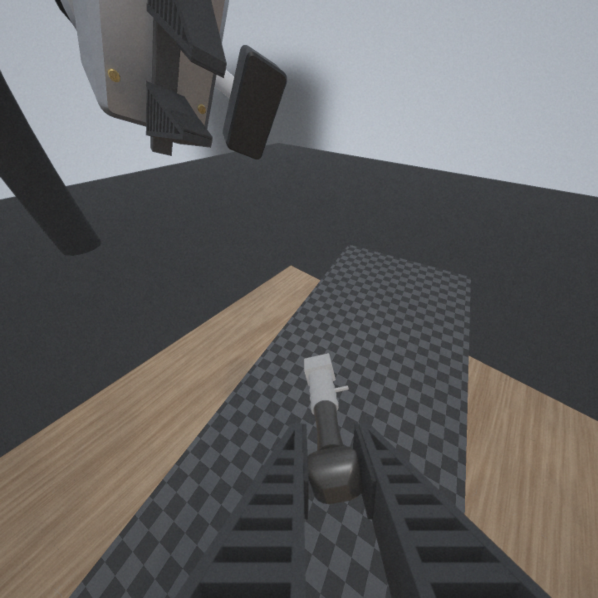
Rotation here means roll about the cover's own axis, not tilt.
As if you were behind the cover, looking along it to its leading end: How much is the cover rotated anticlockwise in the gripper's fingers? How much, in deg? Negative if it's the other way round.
14

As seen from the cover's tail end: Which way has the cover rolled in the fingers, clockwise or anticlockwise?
anticlockwise

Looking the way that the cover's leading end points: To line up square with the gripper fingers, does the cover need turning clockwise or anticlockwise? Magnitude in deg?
clockwise, 14 degrees
